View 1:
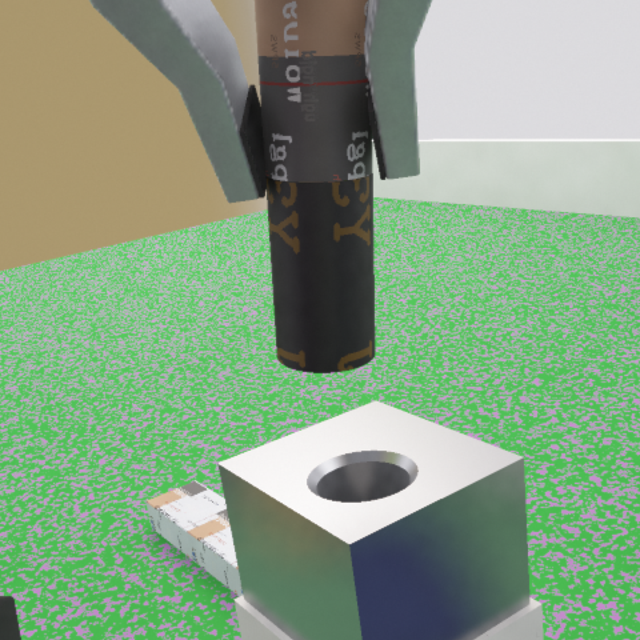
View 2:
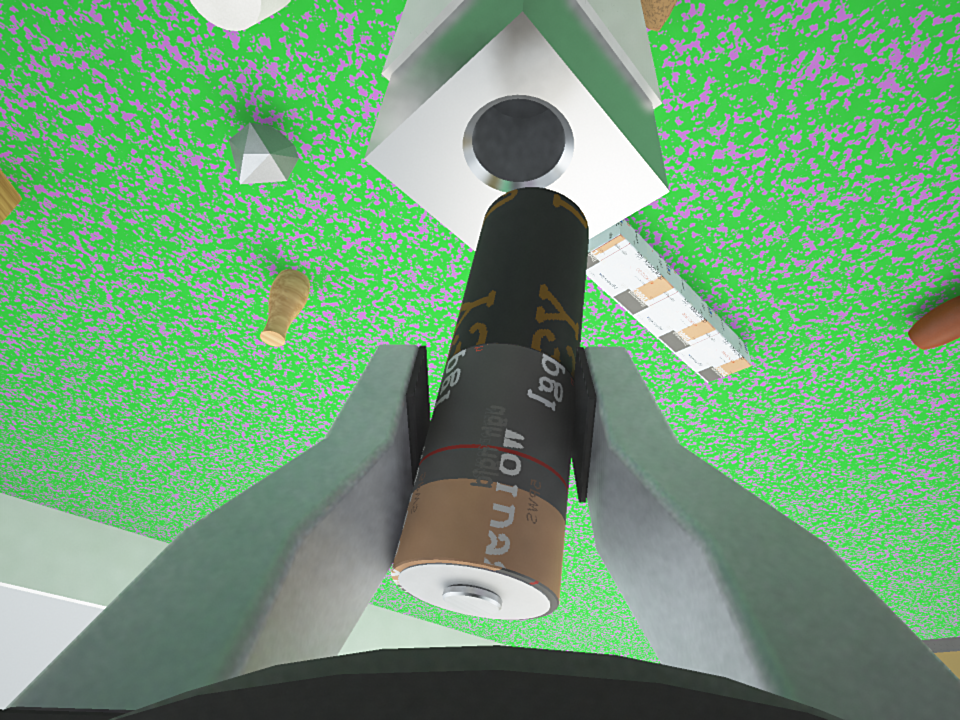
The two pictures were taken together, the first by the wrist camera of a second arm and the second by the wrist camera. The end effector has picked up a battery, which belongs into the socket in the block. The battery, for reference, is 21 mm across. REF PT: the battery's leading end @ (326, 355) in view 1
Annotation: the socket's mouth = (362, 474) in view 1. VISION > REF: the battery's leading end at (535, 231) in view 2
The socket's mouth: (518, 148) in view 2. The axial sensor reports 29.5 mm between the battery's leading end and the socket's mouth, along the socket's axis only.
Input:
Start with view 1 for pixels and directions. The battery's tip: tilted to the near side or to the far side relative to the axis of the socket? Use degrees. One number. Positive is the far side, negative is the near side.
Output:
+3
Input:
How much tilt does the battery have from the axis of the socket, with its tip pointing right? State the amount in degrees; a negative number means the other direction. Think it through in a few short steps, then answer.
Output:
Tip at (326, 355)
50 mm back along its center line: (316, 110)
If it were straight, that would be at (293, 110)
The difference has a component of 23.1 px right
At about 5.24 px/mm, that's 23.1 / 5.24 = 4.4 mm
Its rear end leans asin(4.4 / 50) = 5° that way, so its tip points left
Final answer: -5
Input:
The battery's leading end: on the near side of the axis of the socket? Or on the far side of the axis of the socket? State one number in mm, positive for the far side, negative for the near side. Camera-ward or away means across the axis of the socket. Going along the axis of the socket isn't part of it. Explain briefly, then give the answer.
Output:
View 1: tip at (326, 355), socket at (362, 474)
View 2: tip at (535, 231), socket at (518, 148)
Let g be the gap along the axis, d the offset away from view 1's camera, and s the offset to the right in view 1
s ≈ -4.5 mm
In view 1 it looks 26.1 mm out along the axis: 0.89 g + 0.45 d + 0.01 s = 26.1
In view 2 it looks 15.3 mm out along the axis: 0.55 g + 0.82 d + 0.15 s = 15.3
Solving: g = 29.5 mm, d = -0.3 mm
Final answer: -0.3
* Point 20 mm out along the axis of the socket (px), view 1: (352, 393)
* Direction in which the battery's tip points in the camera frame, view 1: [0.02, 0.91, 0.41]
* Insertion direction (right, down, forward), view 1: [0.11, 0.92, 0.37]
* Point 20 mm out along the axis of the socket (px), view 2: (514, 203)
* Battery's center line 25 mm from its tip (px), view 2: (519, 324)
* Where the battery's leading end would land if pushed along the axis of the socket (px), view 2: (537, 144)
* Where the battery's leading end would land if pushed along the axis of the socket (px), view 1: (342, 478)
